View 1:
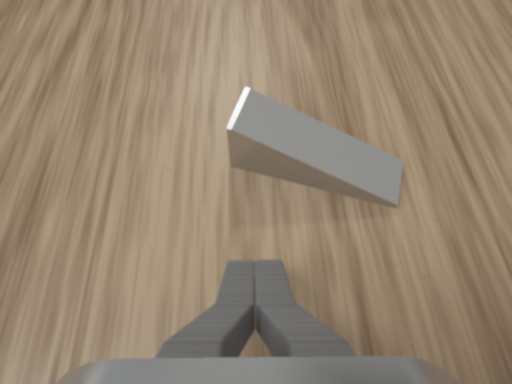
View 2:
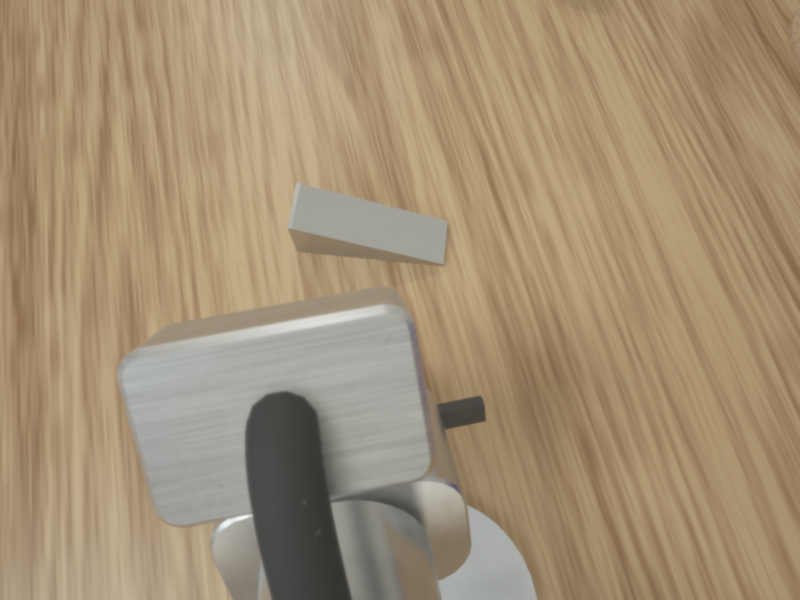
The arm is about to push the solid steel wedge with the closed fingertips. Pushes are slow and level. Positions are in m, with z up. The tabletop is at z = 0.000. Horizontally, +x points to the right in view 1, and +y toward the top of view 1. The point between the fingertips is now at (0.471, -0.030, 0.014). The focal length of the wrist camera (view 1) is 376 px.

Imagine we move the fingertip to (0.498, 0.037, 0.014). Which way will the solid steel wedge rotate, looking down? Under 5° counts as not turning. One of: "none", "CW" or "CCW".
CCW
